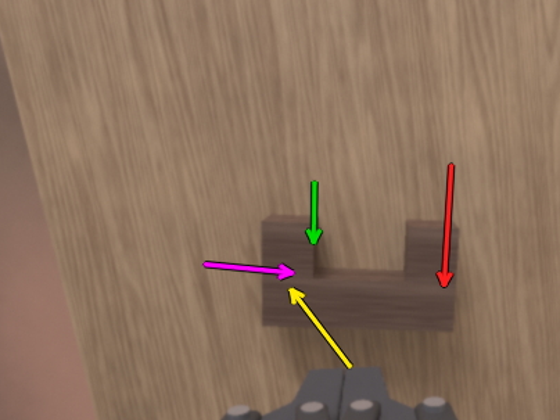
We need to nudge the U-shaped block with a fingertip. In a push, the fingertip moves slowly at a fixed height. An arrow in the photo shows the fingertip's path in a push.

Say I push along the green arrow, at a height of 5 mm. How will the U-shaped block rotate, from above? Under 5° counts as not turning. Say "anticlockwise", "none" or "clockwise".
anticlockwise
